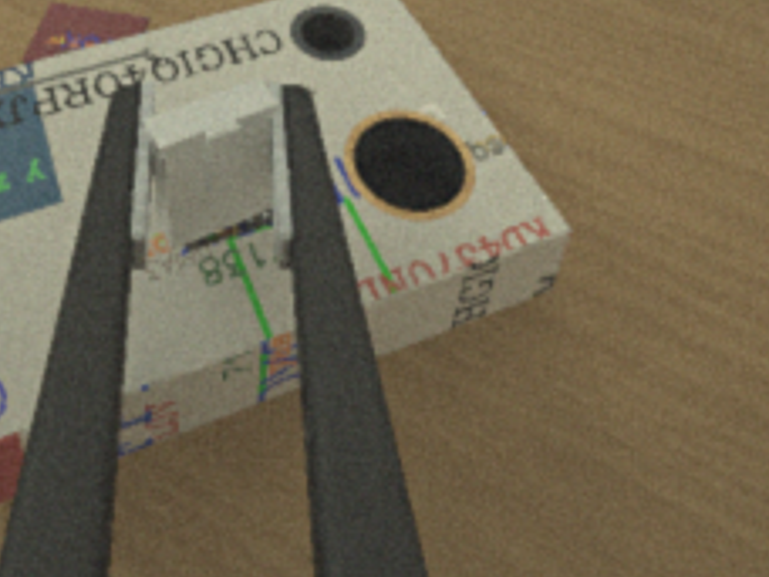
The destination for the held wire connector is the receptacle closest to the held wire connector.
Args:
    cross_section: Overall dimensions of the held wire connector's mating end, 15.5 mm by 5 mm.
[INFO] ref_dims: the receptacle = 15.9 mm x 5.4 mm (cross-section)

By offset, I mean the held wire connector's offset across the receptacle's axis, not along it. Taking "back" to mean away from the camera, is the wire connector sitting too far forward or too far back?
too far forward
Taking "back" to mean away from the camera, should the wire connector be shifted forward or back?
back
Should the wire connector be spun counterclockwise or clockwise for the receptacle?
Clockwise
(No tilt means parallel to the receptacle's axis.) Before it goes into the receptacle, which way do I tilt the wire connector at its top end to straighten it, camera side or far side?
Camera side
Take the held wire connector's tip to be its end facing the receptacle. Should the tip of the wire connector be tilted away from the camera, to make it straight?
Yes
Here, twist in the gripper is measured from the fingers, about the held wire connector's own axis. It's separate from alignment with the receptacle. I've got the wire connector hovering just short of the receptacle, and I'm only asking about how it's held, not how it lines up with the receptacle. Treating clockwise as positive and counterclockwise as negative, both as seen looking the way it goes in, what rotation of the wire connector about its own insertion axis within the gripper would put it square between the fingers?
26°
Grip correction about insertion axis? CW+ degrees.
+26°
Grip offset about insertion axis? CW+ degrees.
-26°
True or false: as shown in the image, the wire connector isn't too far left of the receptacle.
False
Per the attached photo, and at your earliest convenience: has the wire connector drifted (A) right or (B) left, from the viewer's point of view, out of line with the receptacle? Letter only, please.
B
